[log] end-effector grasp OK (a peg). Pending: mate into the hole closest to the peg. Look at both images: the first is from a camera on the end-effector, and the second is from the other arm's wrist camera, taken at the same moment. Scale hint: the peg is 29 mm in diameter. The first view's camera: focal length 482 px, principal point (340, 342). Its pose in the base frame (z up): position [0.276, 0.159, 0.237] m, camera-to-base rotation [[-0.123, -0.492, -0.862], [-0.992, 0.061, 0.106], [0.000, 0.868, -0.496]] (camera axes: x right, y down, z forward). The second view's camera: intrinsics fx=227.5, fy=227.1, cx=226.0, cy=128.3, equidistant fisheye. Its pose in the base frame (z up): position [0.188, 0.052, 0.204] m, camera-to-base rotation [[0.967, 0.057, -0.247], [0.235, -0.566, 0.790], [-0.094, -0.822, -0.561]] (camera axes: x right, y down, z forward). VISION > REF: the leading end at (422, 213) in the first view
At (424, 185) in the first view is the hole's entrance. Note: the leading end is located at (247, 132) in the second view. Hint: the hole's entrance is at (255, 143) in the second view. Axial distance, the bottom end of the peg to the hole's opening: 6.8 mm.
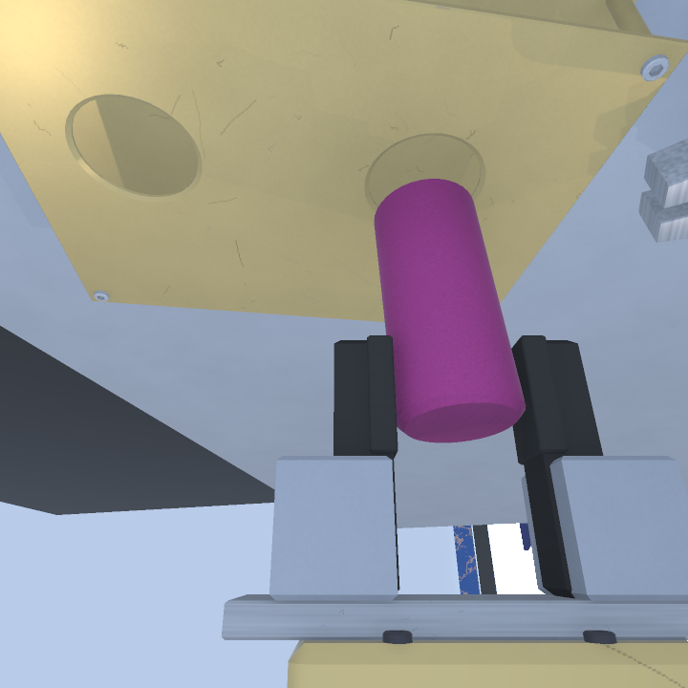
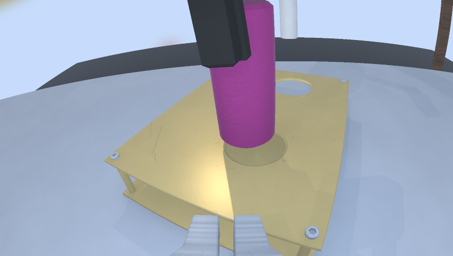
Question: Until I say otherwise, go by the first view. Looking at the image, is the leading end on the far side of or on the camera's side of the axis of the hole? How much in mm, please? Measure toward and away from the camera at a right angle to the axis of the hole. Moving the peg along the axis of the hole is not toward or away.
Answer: far side, 4 mm

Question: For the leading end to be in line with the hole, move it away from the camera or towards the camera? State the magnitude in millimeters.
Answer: towards, 4 mm

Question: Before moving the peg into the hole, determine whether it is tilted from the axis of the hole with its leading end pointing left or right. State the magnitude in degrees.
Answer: left, 3°

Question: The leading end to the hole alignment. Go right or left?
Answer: right

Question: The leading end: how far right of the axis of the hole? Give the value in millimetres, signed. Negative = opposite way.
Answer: -1
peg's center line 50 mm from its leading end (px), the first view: (450, 365)
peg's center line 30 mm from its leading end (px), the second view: (243, 80)
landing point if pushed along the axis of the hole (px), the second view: (247, 142)
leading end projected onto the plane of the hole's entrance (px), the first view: (420, 196)

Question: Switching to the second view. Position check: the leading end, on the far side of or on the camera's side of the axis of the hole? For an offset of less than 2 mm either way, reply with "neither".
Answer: neither

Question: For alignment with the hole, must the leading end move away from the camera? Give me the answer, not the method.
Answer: no
